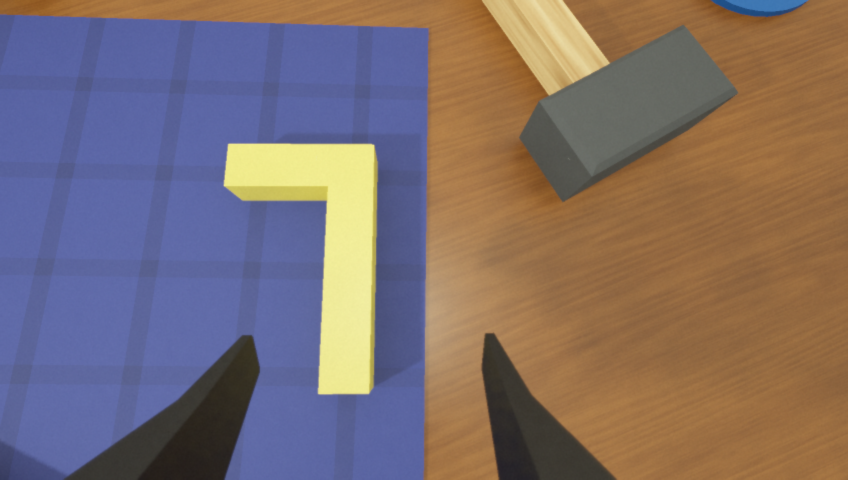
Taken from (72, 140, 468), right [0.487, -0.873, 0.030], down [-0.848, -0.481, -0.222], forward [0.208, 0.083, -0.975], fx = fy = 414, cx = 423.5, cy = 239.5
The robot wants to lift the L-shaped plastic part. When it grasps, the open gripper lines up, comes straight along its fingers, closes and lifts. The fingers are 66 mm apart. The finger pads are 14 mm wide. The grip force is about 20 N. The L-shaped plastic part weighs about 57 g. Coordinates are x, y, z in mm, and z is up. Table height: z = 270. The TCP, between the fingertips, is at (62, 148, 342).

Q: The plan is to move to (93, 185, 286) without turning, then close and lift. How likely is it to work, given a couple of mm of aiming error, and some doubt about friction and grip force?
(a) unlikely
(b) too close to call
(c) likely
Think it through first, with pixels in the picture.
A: Open fingertips: (272, 244) and (421, 244)
Their height above the table: 16 mm
Way in: clear.
The fingers overlap it by 12 mm from their tips.
Width at the pads: 19 mm
Once gripped, the pads press on it head-on.
Weight: about 57 g
Center of mass: (330, 236)
The pads can hold that.
Answer: c
